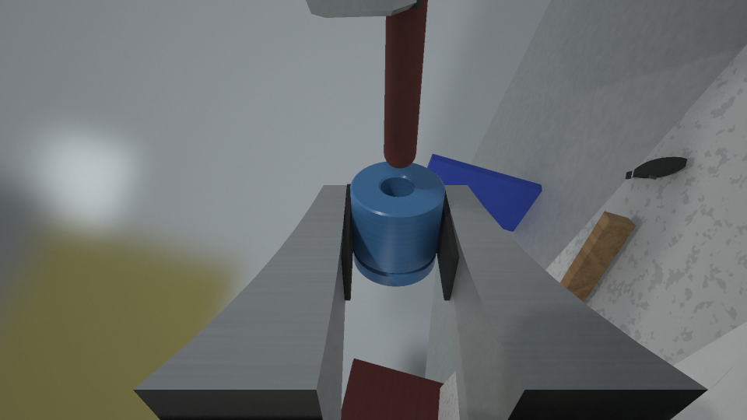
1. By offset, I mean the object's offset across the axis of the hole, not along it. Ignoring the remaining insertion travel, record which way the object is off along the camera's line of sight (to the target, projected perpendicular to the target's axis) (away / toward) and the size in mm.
Toward, 4 mm
